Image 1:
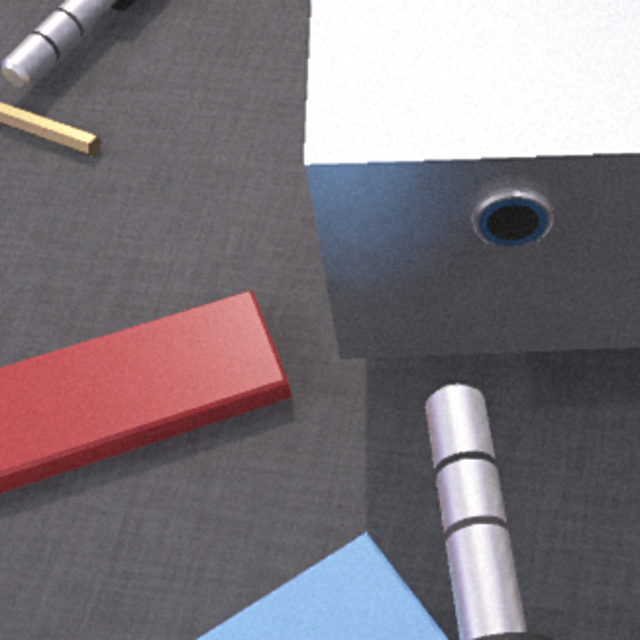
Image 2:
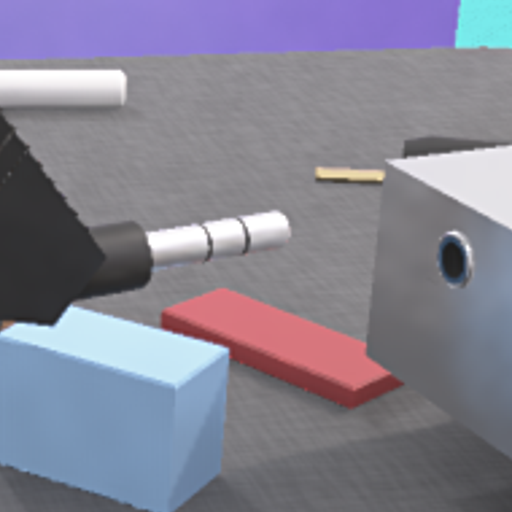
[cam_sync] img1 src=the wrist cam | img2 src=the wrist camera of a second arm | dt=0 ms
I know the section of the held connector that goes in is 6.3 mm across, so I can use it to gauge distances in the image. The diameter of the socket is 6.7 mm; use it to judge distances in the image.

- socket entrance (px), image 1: (513, 222)
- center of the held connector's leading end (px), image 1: (453, 396)
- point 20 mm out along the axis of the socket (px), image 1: (523, 350)
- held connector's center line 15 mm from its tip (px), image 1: (473, 518)
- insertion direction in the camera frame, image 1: [-0.05, -0.85, 0.53]
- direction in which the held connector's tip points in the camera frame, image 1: [-0.15, -0.83, 0.53]
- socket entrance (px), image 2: (452, 260)
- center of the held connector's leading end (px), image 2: (281, 229)
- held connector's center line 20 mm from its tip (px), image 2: (185, 246)
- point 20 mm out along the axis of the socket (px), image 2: (357, 274)
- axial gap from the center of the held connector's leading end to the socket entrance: 3.06 cm
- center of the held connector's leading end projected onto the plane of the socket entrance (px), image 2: (429, 209)
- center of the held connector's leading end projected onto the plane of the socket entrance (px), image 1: (445, 187)
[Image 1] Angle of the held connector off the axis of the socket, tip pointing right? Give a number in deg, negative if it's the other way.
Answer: -5.9
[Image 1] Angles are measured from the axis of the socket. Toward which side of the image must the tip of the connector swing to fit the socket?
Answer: Right
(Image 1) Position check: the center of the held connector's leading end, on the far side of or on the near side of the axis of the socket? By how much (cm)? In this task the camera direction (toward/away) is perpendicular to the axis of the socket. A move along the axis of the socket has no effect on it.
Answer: 0.70 cm to the near side
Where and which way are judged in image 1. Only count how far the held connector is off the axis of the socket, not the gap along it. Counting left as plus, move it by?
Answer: -8.1 mm
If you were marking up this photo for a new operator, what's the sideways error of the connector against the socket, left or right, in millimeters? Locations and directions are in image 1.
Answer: Left, 8.1 mm
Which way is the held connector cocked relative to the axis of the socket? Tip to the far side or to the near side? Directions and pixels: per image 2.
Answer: far side
